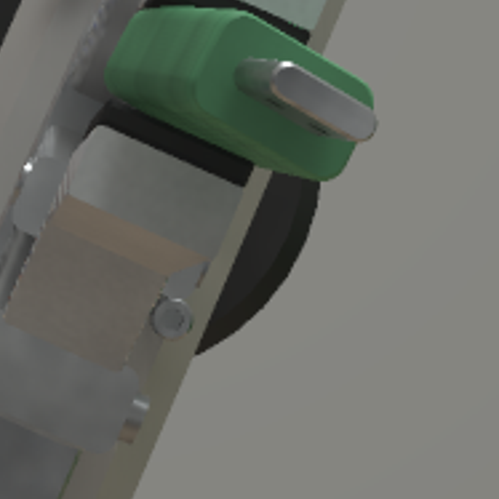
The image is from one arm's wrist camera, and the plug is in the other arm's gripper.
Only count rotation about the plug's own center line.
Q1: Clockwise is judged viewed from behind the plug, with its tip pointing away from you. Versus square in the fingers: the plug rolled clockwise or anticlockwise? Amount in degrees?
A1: 4 deg anticlockwise

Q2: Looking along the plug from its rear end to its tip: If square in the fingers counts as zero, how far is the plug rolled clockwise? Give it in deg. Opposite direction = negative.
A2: -4

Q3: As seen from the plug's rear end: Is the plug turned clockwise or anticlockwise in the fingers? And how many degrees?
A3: 4 deg anticlockwise

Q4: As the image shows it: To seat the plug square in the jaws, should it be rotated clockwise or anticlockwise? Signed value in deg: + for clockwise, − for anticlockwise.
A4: -4
